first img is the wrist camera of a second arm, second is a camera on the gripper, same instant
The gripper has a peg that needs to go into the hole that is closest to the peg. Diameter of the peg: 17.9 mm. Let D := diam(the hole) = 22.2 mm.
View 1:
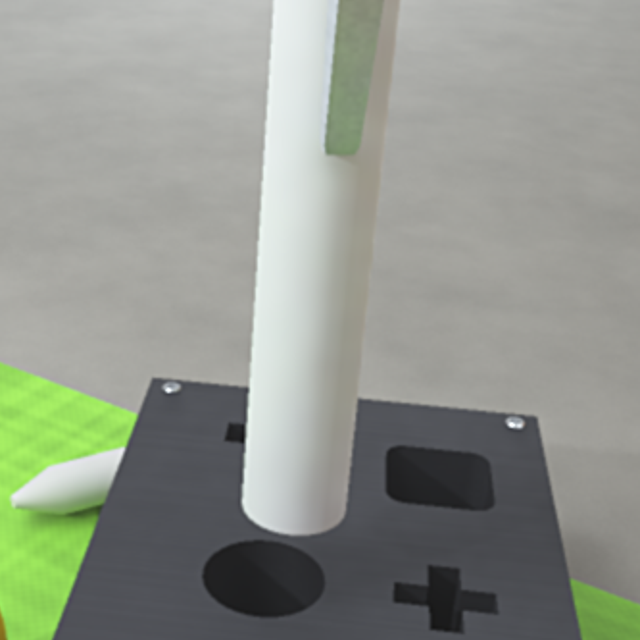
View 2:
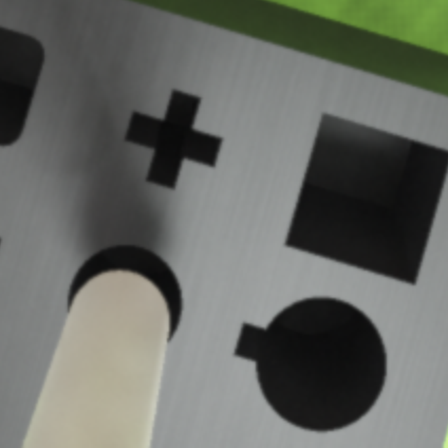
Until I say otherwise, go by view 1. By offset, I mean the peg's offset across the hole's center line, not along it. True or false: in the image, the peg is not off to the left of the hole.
True
